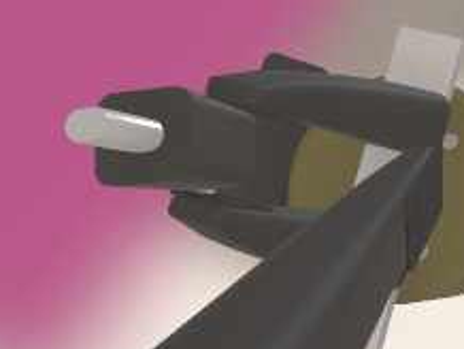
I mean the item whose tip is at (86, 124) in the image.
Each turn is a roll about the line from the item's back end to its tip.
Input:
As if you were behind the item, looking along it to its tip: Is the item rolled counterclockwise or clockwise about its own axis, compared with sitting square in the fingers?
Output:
clockwise
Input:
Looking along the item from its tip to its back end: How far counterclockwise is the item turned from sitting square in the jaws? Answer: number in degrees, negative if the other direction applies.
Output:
19
